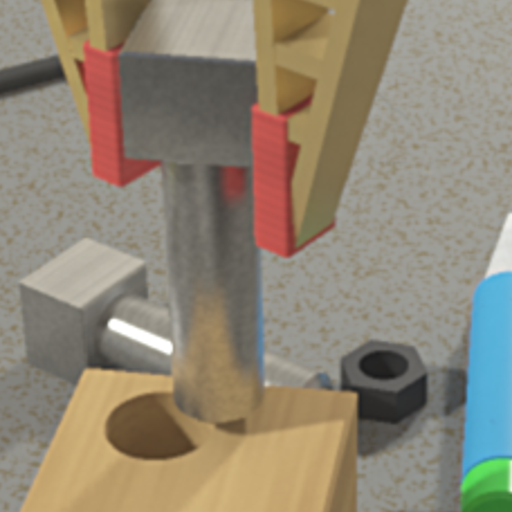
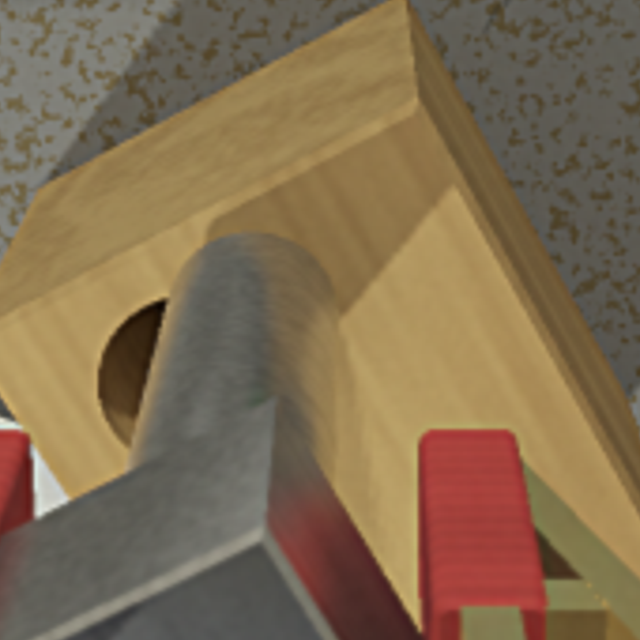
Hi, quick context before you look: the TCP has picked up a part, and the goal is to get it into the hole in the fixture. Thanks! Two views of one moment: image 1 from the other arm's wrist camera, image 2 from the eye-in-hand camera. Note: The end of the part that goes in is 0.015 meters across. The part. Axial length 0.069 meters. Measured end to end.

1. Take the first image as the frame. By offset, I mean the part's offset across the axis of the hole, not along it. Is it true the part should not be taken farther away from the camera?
Yes

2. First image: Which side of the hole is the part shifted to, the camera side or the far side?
The far side, 2.5 mm.

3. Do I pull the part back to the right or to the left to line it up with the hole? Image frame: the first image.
left

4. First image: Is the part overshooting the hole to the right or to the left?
right

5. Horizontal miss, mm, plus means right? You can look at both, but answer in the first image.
9.9 mm
